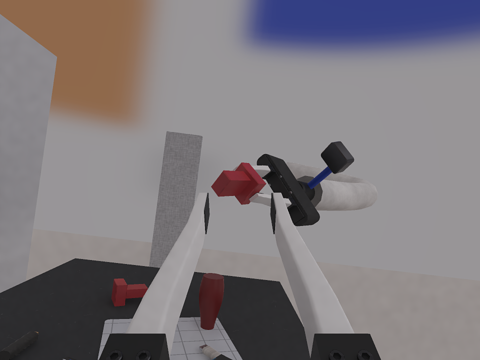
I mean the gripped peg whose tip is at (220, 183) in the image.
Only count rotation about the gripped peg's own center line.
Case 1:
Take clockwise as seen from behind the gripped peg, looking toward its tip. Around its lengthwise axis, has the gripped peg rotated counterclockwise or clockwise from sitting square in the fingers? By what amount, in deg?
8.4 deg clockwise
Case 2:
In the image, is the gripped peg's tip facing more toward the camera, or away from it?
Toward
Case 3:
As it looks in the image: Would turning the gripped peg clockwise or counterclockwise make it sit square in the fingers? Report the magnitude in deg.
8.4 deg clockwise
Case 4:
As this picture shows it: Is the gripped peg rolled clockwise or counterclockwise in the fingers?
Counterclockwise
